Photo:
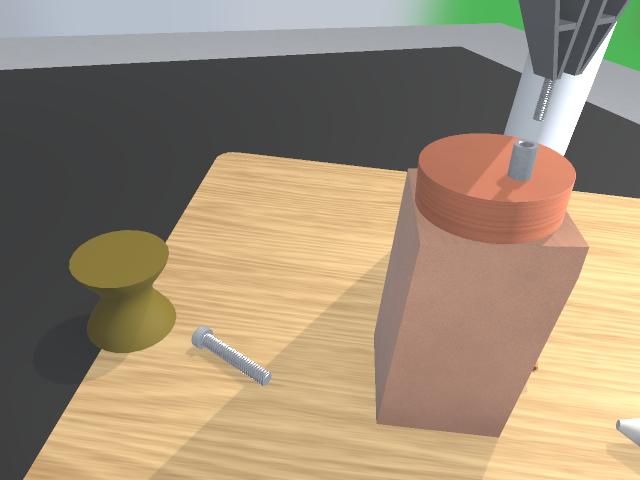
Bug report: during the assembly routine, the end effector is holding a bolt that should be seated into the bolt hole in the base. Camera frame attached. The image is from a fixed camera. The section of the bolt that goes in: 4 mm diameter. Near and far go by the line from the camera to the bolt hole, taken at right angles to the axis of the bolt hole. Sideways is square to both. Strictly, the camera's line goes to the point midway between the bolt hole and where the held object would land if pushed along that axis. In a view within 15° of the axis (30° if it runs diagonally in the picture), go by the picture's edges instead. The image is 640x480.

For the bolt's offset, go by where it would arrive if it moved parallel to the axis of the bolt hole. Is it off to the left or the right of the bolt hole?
right
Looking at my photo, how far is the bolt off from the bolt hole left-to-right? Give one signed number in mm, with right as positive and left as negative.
+2.1 mm
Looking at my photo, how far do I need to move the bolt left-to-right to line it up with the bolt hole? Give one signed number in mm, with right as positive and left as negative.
-2.1 mm
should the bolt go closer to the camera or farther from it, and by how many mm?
closer to the camera, 1.4 mm
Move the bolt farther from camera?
No
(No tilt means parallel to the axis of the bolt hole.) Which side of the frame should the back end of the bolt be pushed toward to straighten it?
Left
